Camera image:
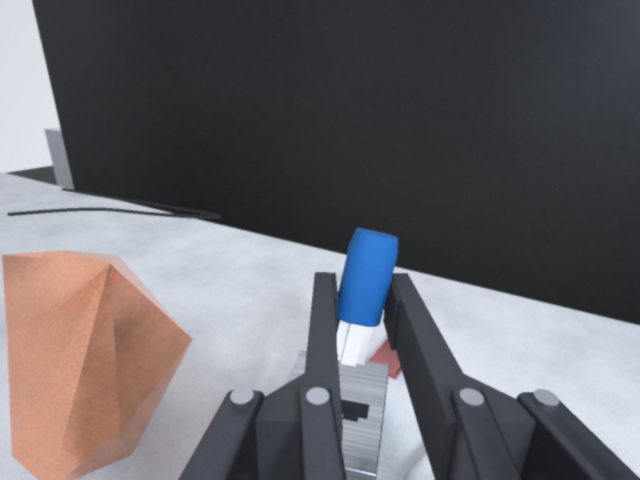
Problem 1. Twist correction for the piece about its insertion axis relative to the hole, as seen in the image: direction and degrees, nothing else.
clockwise 14°

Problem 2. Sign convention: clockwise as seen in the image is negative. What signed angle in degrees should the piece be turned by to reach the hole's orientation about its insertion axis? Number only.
-14

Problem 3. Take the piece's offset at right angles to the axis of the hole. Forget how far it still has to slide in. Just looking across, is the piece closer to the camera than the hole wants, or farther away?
closer

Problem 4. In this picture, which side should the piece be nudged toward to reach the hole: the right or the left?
It should be nudged toward the right.

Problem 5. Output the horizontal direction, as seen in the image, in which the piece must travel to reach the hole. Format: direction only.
right

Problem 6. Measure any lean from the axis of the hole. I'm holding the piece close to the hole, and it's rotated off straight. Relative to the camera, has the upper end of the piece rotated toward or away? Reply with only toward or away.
away

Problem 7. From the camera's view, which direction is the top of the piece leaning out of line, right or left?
Right
